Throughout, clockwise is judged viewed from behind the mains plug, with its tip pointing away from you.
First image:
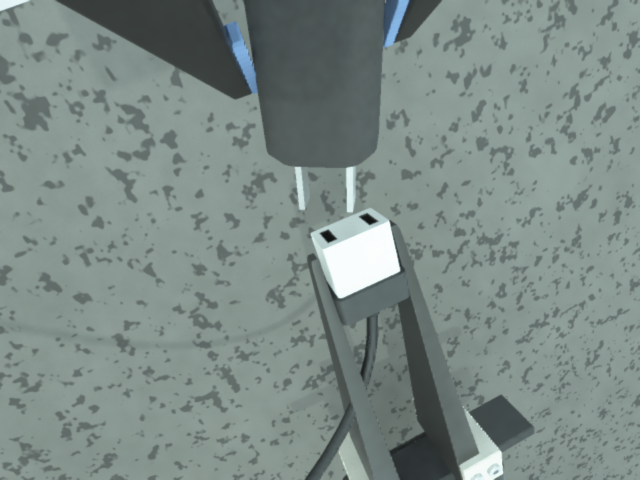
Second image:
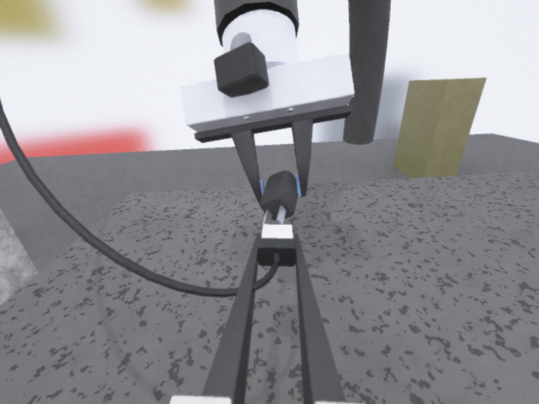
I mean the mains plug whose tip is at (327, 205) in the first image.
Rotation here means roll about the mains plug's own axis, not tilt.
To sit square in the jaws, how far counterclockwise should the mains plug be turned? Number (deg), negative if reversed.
22

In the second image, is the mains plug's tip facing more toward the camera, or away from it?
toward

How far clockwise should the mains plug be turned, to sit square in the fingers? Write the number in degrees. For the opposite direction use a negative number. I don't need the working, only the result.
-22
